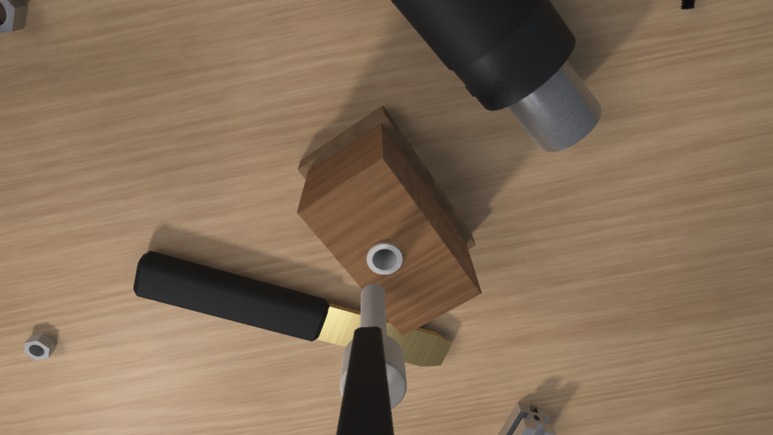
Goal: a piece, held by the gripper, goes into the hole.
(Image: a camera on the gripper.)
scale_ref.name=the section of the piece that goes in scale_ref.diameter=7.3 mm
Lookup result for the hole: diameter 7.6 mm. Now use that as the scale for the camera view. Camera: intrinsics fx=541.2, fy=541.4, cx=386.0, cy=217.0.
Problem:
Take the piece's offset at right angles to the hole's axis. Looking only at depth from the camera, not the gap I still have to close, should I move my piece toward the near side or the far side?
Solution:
Toward the near side.
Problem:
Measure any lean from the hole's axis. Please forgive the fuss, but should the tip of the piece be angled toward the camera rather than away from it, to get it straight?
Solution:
Yes
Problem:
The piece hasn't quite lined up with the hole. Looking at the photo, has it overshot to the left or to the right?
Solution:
It has overshot to the left.
